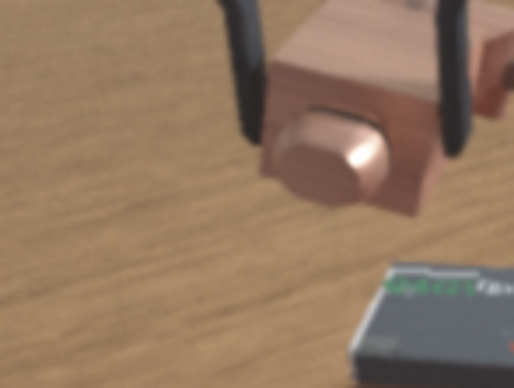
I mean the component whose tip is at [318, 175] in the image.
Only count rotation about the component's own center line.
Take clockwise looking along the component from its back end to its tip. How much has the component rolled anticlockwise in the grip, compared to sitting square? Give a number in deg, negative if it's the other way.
12.7
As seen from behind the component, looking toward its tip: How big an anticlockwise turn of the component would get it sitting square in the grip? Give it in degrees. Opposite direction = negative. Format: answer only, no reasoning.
-12.7
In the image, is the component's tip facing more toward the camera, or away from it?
Toward
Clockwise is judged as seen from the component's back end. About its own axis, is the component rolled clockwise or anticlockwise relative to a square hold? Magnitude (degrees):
Anticlockwise, 12.7°
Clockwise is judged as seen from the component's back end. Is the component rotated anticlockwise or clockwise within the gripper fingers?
Anticlockwise
